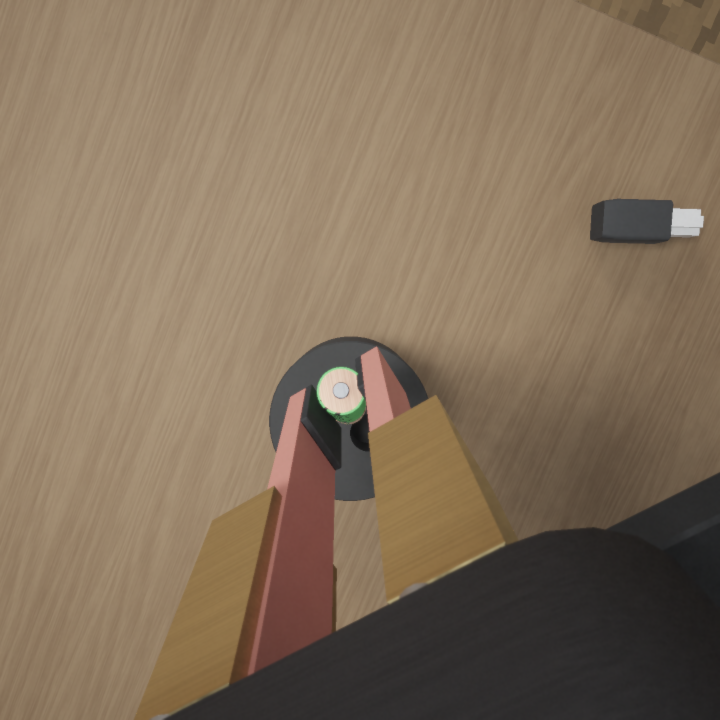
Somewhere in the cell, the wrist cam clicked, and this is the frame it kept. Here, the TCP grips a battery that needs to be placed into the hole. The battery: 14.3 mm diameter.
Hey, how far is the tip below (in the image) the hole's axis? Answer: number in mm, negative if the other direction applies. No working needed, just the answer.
-13.2
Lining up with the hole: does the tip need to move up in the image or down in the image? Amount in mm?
down, 13.2 mm
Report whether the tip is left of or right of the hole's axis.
left
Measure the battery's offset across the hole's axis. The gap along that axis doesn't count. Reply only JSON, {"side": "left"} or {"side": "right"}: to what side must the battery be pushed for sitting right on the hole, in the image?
{"side": "right"}
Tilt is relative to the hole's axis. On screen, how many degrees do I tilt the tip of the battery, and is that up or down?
15.4°, up
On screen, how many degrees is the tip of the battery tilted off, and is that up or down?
15.4°, down
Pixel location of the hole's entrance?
(369, 433)
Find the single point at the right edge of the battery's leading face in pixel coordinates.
(366, 405)
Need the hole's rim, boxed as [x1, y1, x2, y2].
[350, 414, 388, 451]
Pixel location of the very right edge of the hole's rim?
(388, 432)
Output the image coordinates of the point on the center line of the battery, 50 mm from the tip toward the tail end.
(341, 390)
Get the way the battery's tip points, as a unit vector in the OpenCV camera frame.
[0.02, 0.18, 0.98]
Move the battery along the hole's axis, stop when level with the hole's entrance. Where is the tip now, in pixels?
(348, 401)
